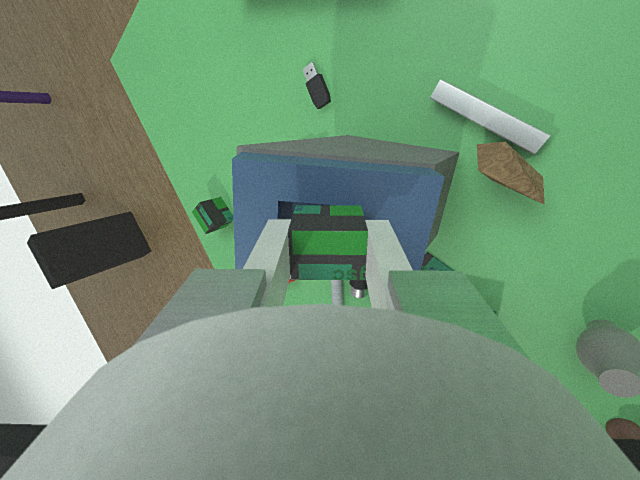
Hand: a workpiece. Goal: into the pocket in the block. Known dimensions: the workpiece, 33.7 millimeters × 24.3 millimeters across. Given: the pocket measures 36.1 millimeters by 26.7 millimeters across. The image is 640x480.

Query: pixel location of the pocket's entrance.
(310, 226)
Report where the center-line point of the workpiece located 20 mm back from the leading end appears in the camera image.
(328, 242)
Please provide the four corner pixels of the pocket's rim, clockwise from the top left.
(278, 200), (346, 206), (340, 250), (276, 246)
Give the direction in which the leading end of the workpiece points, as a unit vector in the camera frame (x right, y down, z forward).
[0.03, -0.41, 0.91]
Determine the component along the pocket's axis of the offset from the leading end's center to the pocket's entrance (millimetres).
4.0
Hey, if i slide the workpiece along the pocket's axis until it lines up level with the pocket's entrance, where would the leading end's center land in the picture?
(327, 224)
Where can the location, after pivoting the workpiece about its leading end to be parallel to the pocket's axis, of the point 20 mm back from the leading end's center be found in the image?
(330, 243)
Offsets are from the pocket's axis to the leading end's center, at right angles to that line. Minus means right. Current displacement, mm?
-9.6 mm
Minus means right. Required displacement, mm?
9.6 mm
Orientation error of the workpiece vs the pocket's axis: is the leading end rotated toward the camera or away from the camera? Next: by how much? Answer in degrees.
1 deg away
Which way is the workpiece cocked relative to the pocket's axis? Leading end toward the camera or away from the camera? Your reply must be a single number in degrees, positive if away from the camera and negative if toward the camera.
1
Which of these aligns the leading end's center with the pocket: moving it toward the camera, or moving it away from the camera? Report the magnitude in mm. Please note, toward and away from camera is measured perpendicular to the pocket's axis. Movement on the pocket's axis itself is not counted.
0.9 mm away
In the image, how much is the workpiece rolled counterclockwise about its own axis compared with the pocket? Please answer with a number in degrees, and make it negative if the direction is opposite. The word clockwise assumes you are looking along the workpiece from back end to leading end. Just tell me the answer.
5
